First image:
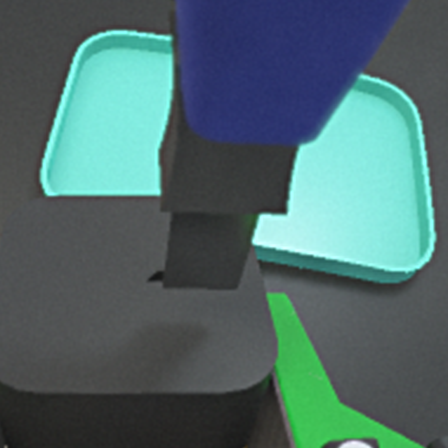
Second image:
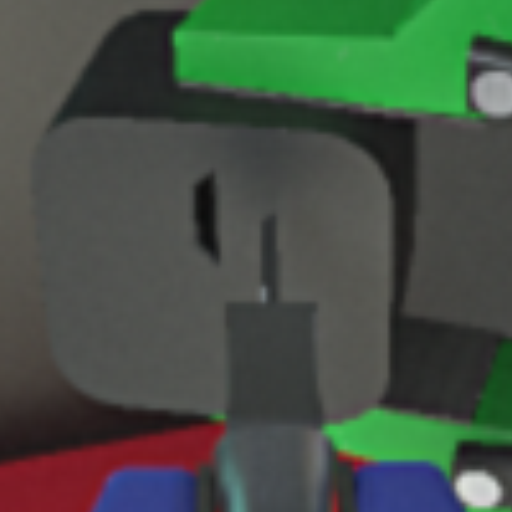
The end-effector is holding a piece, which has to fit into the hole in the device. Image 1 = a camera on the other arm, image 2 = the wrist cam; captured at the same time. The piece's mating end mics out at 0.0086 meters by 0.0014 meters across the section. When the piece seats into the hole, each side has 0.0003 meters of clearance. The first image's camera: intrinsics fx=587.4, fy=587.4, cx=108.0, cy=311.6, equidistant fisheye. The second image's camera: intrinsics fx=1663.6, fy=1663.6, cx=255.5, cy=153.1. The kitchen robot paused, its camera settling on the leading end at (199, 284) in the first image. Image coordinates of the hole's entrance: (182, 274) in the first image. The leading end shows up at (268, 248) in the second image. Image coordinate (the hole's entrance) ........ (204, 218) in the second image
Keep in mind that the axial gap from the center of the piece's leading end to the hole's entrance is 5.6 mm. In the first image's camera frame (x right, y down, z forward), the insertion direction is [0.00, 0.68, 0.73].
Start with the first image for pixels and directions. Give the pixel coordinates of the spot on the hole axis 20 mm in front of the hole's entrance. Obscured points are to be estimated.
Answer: (197, 139)
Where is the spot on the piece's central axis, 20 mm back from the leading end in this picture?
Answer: (226, 154)
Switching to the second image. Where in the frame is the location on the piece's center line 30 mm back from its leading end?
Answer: (274, 460)
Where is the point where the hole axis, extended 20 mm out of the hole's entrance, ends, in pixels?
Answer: (155, 338)
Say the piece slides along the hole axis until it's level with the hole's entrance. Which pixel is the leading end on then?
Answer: (279, 217)
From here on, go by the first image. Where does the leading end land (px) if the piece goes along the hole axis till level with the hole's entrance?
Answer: (194, 317)
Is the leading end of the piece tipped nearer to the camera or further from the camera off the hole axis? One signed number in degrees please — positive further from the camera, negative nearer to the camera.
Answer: +11
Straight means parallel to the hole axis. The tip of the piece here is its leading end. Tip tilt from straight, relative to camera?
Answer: 11° away from the camera.
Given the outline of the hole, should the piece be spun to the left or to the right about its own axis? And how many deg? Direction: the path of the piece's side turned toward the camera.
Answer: right, 1 degree
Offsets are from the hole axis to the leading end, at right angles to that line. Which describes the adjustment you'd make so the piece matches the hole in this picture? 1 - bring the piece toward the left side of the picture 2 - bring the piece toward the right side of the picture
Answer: 1
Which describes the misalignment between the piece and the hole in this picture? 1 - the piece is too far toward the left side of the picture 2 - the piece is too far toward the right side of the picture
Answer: 2
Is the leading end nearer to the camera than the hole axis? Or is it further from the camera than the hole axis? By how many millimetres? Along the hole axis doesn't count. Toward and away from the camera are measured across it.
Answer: nearer, 7.1 mm
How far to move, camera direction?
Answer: 7.1 mm away from the camera.
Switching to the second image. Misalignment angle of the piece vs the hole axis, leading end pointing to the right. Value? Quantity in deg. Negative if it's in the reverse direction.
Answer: -11
